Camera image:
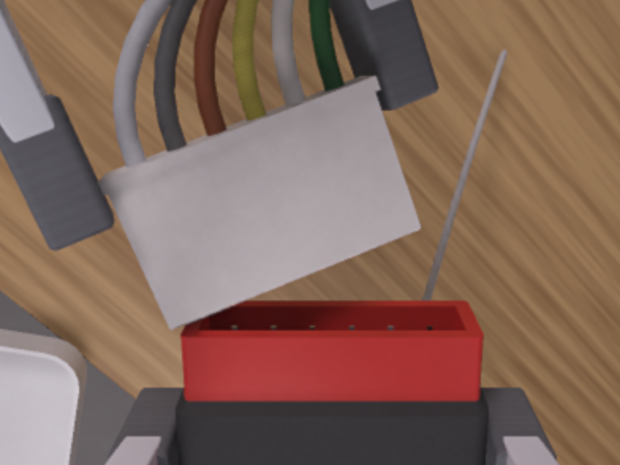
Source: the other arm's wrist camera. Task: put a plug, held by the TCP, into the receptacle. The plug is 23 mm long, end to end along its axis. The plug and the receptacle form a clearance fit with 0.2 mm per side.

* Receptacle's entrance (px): [332, 317]
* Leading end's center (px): [294, 271]
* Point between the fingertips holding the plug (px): [253, 162]
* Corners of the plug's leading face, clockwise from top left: [173, 311], [405, 217], [421, 229], [170, 331]
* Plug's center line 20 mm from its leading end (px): [245, 147]
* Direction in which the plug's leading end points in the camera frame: [0.34, 0.91, 0.25]
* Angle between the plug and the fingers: 0°
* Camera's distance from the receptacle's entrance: 10.5 cm
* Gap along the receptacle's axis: 7.4 mm
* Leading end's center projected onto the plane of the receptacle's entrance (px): [295, 316]
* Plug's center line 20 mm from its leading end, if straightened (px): [292, 139]
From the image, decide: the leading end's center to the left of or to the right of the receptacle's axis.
Left
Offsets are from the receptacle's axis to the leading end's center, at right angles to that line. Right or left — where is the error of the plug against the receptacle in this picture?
Left
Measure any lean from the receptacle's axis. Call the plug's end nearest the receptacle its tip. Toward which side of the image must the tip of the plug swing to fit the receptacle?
Left
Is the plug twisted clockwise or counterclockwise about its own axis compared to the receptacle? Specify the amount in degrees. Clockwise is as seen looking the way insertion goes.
Counterclockwise, 11°
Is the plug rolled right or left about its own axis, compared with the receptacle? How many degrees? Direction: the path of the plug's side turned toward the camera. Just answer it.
Right, 11°
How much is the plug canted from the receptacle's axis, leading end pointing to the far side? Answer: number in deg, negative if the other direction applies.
-1
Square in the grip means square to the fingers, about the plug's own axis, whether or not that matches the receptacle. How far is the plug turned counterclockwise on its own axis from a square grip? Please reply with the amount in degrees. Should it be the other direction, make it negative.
-10
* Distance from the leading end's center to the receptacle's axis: 5.6 mm
